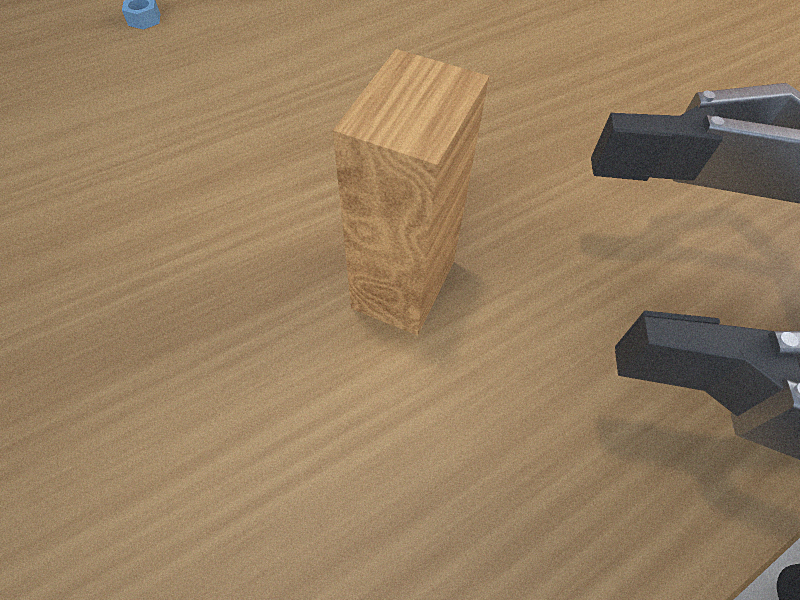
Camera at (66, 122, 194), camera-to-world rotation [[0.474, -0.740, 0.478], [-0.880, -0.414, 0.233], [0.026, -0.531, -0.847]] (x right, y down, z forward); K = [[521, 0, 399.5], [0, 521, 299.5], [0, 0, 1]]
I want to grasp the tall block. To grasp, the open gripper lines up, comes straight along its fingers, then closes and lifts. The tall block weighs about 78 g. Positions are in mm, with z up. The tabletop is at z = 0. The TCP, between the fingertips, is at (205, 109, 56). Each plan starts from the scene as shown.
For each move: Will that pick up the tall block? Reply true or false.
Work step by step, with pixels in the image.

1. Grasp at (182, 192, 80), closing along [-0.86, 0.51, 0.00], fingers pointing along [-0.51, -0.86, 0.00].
Open fingertips: (260, 175) and (468, 96)
Their height above the table: 80 mm
Way in: clear.
The fingers overlap it by 14 mm from their tips.
They meet a corner or a slope.
That's too steep for friction to hold.
Answer: false

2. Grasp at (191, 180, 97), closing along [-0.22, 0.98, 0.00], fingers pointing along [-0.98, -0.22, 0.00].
Open fingertips: (298, 59) and (547, 108)
Their height above the table: 97 mm
Way in: clear.
The fingers overlap it by 16 mm from their tips.
Width at the pads: 32 mm
Once gripped, the pads press on it head-on.
Weight: about 78 g
Center of mass: (408, 212)
The pads can hold that.
Answer: true

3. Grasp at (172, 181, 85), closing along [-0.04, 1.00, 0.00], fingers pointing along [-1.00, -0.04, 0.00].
Open fingertips: (279, 113) and (507, 196)
Their height above the table: 85 mm
Way in: clear.
The fingers overlap it by 33 mm from their tips.
Width at the pads: 31 mm
Once gripped, the pads press on it head-on.
Weight: about 78 g
Center of mass: (408, 212)
The pads can hold that.
Answer: true

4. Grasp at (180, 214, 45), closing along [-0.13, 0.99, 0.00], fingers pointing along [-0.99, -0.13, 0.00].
Open fingertips: (233, 163) and (413, 218)
Their height above the table: 45 mm
Way in: a finger hits the tall block at (430, 200).
Answer: false

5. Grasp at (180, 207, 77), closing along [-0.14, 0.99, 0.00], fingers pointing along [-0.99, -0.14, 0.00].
Open fingertips: (227, 99) and (438, 158)
Their height above the table: 77 mm
Way in: a finger hits the tall block at (461, 93).
Answer: false
